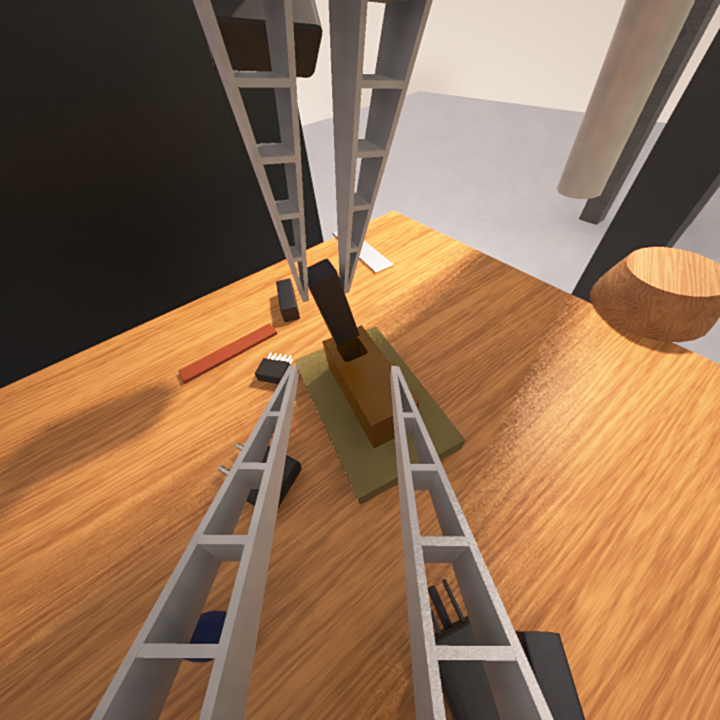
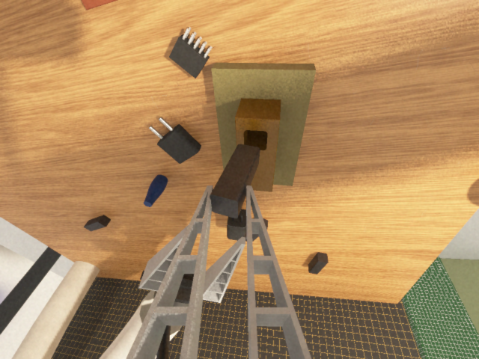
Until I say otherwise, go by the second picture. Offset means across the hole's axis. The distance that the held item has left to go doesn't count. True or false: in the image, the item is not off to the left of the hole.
False

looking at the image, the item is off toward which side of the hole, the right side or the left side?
the left side

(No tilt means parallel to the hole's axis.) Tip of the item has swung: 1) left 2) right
2

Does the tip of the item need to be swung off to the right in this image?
No.
